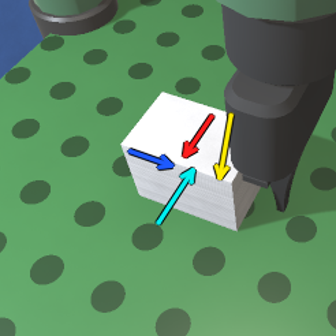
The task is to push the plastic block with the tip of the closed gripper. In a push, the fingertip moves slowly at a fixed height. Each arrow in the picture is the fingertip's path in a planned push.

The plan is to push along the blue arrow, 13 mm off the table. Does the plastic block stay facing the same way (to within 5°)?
Yes
